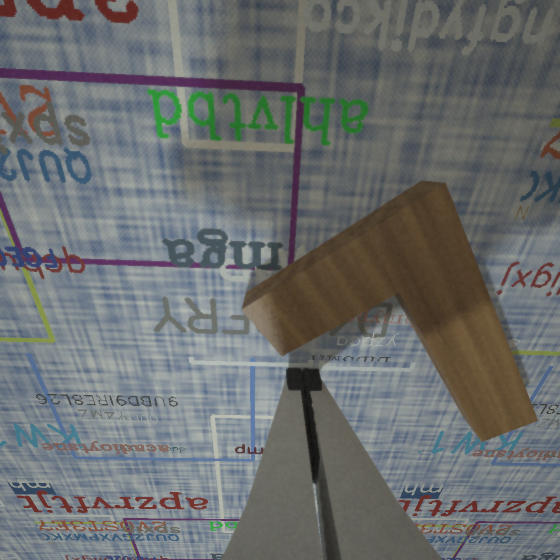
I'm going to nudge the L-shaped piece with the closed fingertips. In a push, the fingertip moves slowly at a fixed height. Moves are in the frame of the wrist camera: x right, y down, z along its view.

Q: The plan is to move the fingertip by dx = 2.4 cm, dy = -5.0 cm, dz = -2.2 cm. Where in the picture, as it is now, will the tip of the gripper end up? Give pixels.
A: (388, 238)

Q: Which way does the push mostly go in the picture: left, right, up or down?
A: up

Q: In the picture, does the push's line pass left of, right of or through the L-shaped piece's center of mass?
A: Left of it

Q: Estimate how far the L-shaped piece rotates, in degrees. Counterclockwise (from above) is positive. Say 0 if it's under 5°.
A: -33
